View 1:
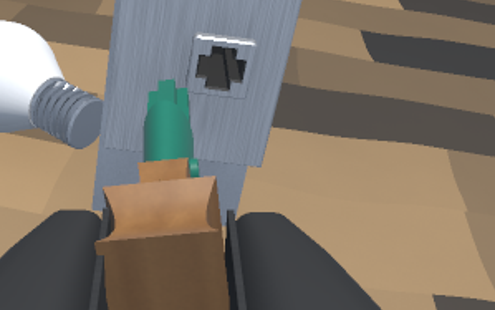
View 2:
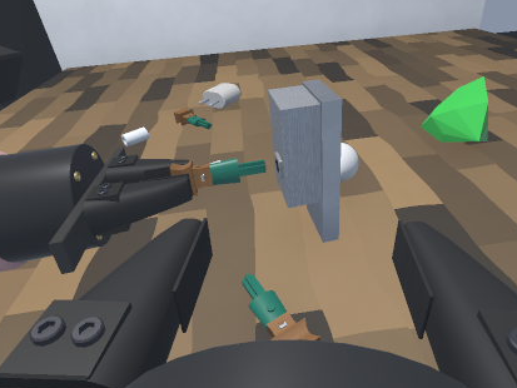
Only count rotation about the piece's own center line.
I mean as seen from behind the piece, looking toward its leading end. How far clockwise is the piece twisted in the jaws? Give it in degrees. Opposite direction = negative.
-7.6
